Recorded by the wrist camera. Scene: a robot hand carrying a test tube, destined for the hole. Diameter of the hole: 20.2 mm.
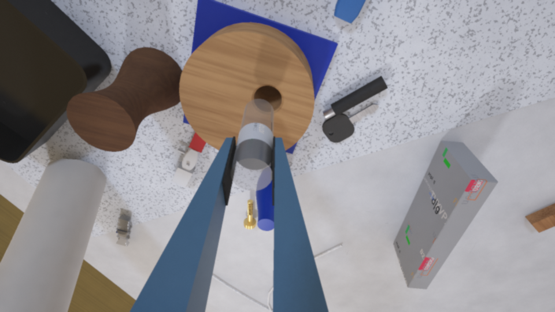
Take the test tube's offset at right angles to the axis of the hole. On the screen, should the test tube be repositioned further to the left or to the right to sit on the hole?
It should be repositioned further to the right.
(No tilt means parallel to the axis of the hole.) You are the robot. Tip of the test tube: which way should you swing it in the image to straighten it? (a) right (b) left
a
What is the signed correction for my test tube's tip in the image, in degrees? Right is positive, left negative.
3°
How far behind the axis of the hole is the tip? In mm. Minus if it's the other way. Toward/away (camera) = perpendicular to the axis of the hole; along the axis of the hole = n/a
2
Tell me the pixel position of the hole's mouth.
(267, 99)
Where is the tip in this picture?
(259, 112)
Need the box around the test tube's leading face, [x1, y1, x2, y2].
[245, 99, 272, 123]
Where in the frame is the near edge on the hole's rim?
(270, 86)
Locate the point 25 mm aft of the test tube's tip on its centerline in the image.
(256, 131)
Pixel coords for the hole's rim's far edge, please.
(264, 112)
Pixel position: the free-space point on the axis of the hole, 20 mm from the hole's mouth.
(264, 112)
